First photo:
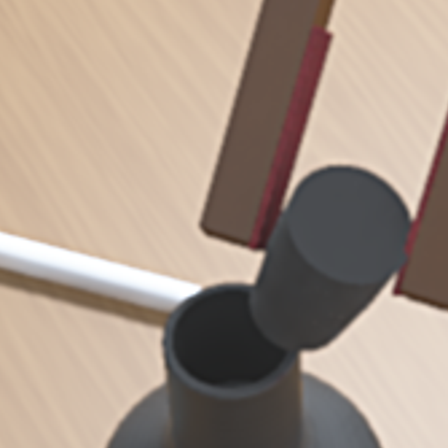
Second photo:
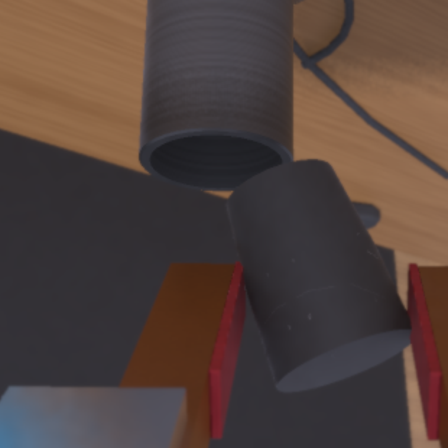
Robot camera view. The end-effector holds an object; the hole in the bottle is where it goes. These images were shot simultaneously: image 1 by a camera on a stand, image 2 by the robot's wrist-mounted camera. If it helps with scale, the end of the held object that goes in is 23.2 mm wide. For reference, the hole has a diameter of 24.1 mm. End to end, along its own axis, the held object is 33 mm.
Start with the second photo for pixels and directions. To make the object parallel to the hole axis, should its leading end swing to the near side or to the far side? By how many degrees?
Near side, 2°
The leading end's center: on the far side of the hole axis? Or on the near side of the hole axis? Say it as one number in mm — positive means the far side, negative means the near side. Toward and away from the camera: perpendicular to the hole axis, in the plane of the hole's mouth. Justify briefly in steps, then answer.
The second photo: leading end at (280, 188), hole at (216, 163)
The first photo: leading end at (297, 307), hole at (231, 338)
Let g be the gap along the axis, d the offset away from the second photo's camera, and s the offset to the right in the second photo
s ≈ 11.3 mm
In the second photo it looks 4.1 mm out along the axis: 0.92 g + 0.4 d - 0.01 s = 4.1
In the first photo it looks 4.9 mm out along the axis: 0.58 g - 0.69 d - 0.43 s = 4.9
Solving: g = 7.9 mm, d = -7.5 mm
Final answer: -7.5
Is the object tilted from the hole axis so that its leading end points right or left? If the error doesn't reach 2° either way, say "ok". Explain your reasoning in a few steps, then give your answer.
Leading end at (280, 188)
30 mm back along its center line: (341, 346)
If it were straight, that would be at (279, 358)
The difference has a component of 61.7 px right
At about 6.09 px/mm, that's 61.7 / 6.09 = 10.1 mm
Its tail end leans asin(10.1 / 30) = 20° that way, so its leading end points left
Final answer: Left
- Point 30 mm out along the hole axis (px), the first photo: (224, 244)
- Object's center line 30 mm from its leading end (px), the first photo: (346, 231)
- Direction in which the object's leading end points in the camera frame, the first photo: [-0.22, 0.29, 0.93]
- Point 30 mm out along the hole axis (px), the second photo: (212, 323)
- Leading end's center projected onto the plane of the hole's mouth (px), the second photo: (280, 147)
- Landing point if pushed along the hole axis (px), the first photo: (298, 330)
